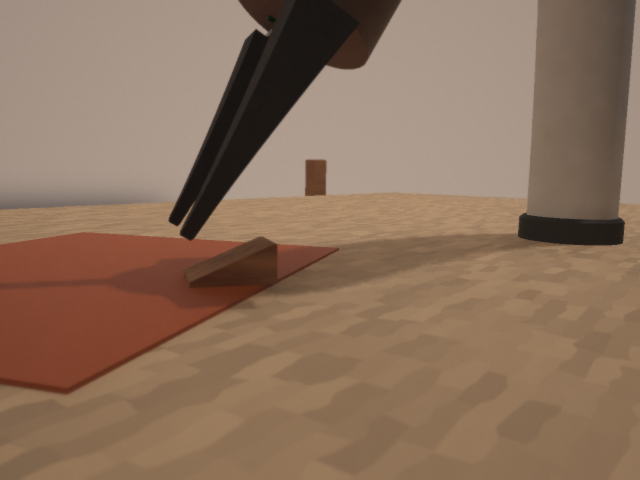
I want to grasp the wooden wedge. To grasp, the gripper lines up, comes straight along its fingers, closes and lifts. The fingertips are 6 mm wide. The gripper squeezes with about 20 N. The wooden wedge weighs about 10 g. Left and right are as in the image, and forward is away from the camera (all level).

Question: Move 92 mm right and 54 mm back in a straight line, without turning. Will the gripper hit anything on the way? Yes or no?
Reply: No
